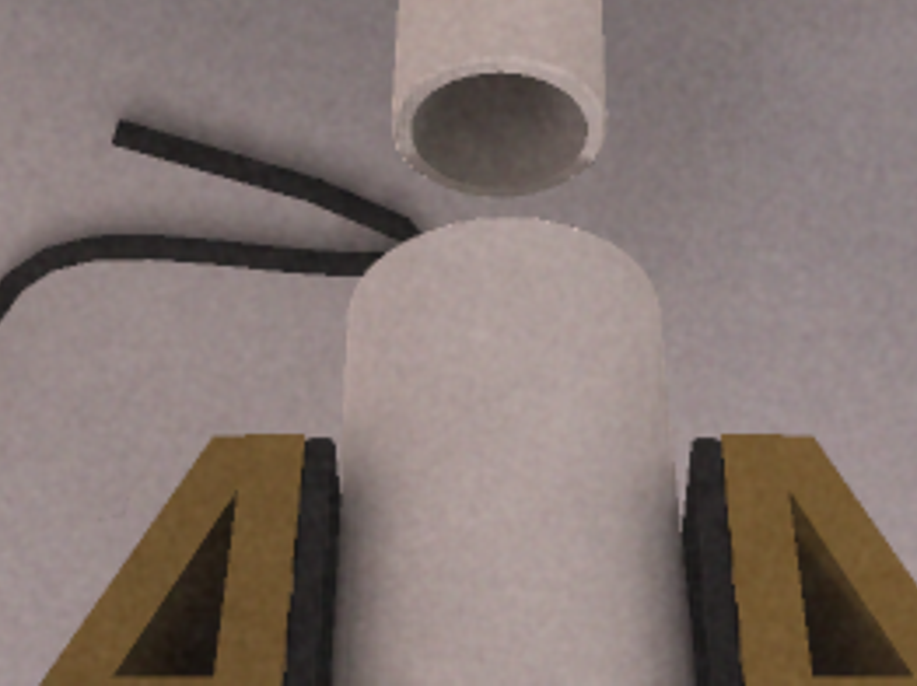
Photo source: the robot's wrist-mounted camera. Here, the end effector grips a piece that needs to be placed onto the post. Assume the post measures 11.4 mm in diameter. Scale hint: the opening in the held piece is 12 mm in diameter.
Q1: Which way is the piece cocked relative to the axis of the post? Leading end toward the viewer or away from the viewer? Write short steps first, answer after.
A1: If it were straight, the piece would be seen about 55° from end-on
It's seen about 53° from end-on
Its tail end leans 55 - 53 = 2° toward the viewer, so its leading end points away from the viewer
Answer: Away

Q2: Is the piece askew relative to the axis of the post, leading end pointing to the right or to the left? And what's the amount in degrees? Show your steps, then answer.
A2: Leading end at [503, 314]
10 mm back along its center line: [508, 485]
If it were straight, that would be at [502, 489]
The difference has a component of 5.2 px to the right
At about 20.76 px/mm, that's 5.2 / 20.76 = 0.3 mm
Its tail end leans asin(0.3 / 10) = 2° that way, so its leading end points to the left
Answer: 2° left

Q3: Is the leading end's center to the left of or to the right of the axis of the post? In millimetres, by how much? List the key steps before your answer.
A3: Leading end at [503, 314], post at [499, 132]
Gap along the axis ≈ 6.9 mm
Pushed straight on, it lands at [504, 208]
Its miss has a component of 5.3 px to the right
Scale that way ≈ 18.65 px/mm
Offset = 5.3 / 18.65 = 0.3 mm
Answer: 0.3 mm right

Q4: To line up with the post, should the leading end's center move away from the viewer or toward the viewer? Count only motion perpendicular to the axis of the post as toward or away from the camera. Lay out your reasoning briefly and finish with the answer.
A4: Leading end at [503, 314], post at [499, 132]
Gap along the axis ≈ 6.9 mm
Pushed straight on, it lands at [504, 208]
Its miss has a component of 76.0 px away from the viewer
Scale that way ≈ 11.92 px/mm
Offset = 76.0 / 11.92 = 6.4 mm
Answer: Toward
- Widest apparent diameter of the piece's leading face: 309 px
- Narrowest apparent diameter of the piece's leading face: 191 px
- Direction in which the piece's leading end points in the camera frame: [-0.03, -0.63, 0.77]
